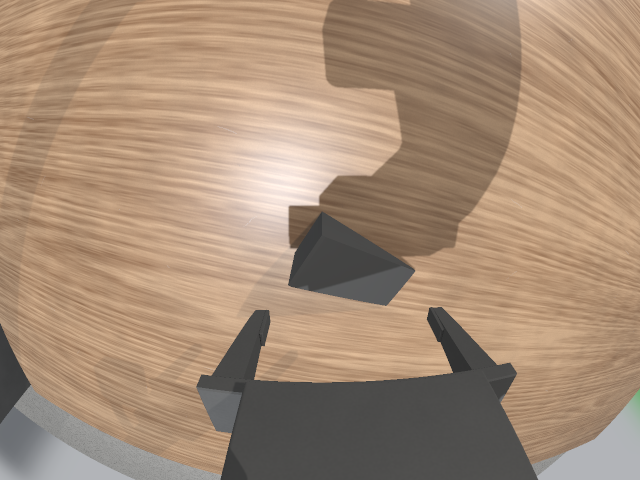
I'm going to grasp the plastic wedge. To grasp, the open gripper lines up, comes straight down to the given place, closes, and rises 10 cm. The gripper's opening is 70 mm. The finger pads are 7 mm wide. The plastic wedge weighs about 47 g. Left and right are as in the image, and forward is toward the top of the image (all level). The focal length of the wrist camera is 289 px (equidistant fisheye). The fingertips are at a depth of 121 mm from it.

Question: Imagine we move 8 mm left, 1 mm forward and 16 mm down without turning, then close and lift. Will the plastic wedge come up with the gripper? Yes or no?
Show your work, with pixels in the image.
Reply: Open fingertips: [258, 294] and [402, 294]
Their height above the table: 50 mm
Way in: clear.
Between the pads: nothing. They close 9 mm short of it.
Answer: No

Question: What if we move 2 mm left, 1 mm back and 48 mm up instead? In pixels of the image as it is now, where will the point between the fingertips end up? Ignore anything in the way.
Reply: [355, 408]

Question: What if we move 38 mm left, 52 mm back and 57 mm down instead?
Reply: [284, 327]

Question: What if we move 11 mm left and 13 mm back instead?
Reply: [324, 339]

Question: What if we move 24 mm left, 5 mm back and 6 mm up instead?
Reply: [294, 333]

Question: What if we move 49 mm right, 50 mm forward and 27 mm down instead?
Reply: [451, 190]

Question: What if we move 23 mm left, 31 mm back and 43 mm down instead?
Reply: [304, 314]
